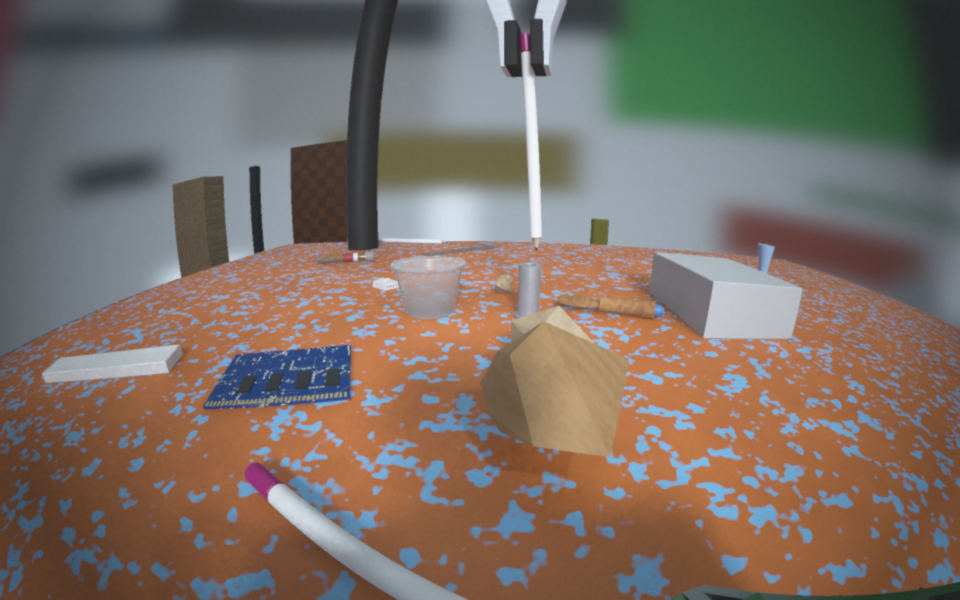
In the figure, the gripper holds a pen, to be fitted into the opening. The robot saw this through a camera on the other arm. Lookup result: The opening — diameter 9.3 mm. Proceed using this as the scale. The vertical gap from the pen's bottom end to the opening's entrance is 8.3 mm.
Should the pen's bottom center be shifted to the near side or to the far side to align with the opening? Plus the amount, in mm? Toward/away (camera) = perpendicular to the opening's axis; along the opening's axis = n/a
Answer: Unclear from this view: somewhere between 12.0 mm to the near side and 3.0 mm to the far side. A closer look or another angle would help.

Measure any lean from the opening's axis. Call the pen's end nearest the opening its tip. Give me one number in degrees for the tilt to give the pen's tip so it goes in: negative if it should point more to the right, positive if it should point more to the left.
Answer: +3.3°

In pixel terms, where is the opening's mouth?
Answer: x=530, y=264

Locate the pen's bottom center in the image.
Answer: x=536, y=250

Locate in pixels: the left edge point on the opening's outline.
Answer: x=523, y=264

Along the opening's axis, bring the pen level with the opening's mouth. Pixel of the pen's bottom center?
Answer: x=535, y=263

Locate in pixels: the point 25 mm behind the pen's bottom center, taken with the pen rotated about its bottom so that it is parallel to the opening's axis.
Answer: x=537, y=213
